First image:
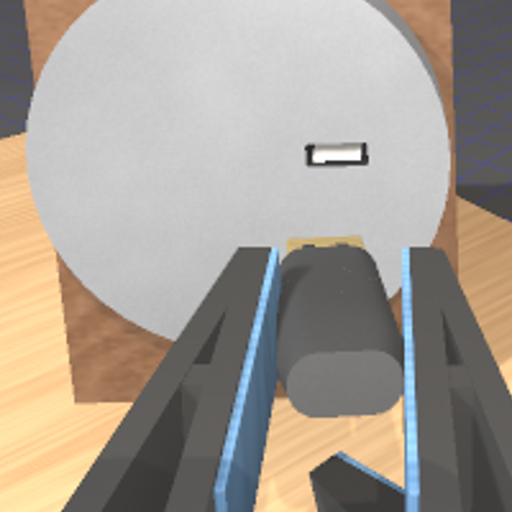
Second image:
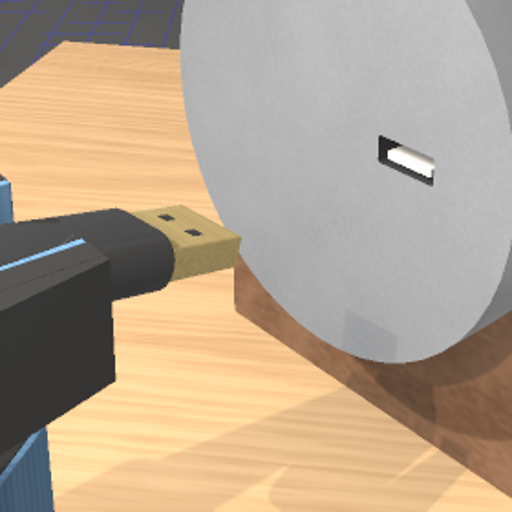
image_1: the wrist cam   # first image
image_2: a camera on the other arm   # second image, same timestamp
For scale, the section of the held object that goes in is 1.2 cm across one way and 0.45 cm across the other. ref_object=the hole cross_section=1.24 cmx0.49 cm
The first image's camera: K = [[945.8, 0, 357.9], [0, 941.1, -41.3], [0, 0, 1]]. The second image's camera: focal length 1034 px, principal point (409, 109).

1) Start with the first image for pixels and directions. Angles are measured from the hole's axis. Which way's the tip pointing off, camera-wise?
Away from the camera.

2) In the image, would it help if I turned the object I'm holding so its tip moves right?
Yes
